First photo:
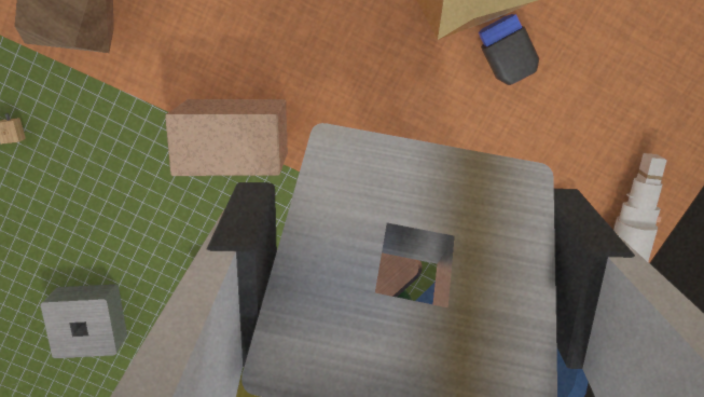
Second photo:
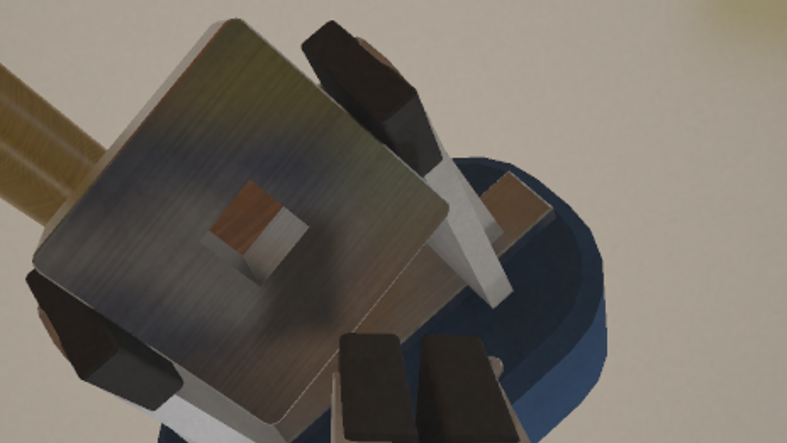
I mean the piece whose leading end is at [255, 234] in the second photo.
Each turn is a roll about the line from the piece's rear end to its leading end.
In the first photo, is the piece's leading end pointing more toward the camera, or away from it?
Away
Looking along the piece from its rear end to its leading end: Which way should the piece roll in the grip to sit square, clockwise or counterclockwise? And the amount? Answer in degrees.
10.4° counterclockwise
